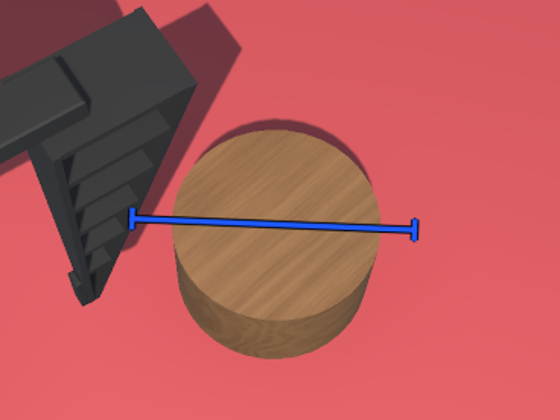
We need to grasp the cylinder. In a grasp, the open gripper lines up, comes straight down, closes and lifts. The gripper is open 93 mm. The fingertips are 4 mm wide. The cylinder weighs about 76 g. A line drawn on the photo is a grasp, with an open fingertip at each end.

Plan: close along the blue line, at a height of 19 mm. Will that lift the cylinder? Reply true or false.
true
